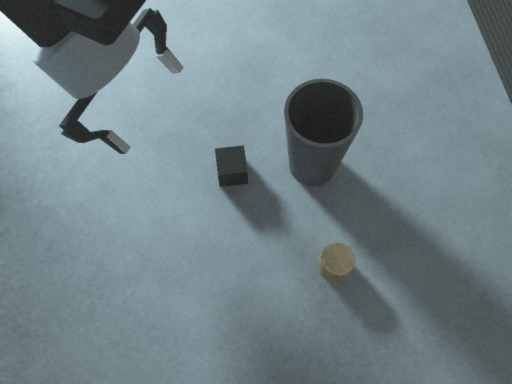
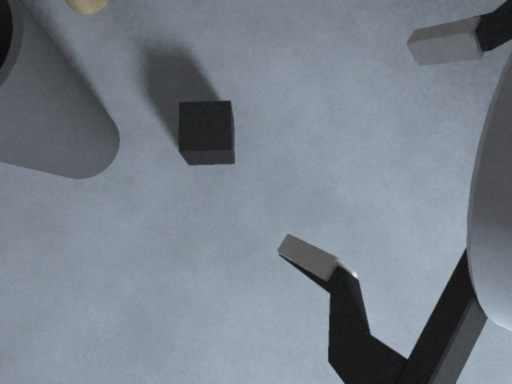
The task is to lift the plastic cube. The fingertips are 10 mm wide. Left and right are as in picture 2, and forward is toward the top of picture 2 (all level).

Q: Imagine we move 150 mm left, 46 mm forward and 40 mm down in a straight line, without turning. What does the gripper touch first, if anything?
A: The cup
